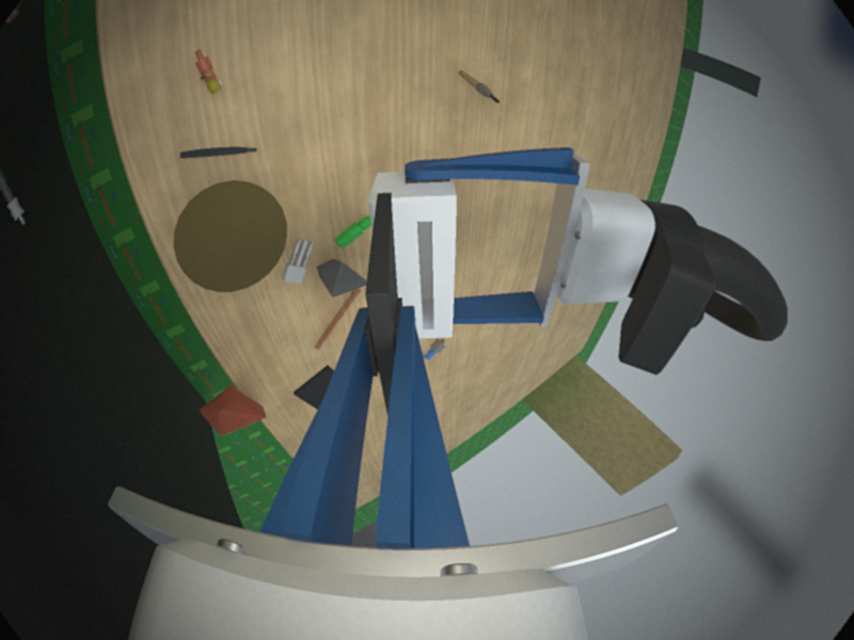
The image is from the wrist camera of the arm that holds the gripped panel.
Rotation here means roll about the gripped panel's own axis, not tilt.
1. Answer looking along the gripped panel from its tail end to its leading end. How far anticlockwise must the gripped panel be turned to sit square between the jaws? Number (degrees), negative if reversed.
2

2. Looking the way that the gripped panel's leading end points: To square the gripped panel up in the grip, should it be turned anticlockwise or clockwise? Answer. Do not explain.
Anticlockwise
